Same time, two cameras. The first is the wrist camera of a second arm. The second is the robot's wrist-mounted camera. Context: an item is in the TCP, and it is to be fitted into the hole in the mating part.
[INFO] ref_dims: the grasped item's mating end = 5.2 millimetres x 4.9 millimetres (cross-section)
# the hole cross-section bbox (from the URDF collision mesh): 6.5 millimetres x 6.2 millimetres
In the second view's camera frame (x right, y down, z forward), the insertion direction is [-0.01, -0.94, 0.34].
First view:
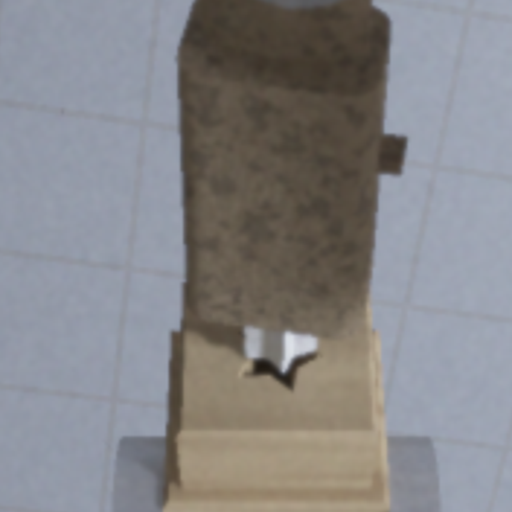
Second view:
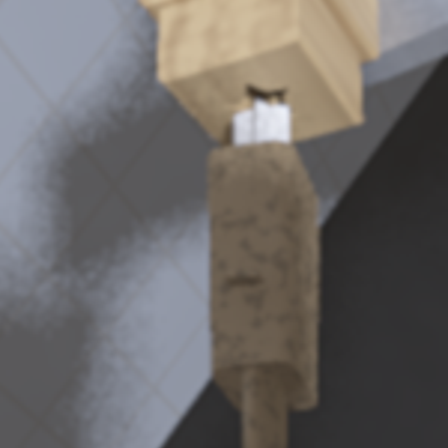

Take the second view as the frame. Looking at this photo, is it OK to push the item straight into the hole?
Not yet. Twist the item 11° counterclockwise, as seen from its back end. Then guide it straight in.
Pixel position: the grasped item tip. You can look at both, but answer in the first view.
[278, 345]
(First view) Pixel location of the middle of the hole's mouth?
[277, 354]
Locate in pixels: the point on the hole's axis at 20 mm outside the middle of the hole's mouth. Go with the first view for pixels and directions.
[280, 160]
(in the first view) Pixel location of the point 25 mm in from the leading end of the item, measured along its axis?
[284, 80]
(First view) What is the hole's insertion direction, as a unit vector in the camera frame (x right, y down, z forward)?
[0.00, 0.49, 0.87]
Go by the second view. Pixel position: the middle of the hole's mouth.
[263, 104]
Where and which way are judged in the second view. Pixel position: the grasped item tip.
[264, 115]
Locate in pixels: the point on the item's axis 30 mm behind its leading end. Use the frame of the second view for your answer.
[265, 411]
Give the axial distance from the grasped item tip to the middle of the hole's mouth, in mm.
1.4 mm
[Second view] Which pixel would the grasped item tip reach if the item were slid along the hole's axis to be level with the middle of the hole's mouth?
[264, 102]
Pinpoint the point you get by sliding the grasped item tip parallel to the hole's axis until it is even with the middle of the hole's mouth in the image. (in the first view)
[278, 355]
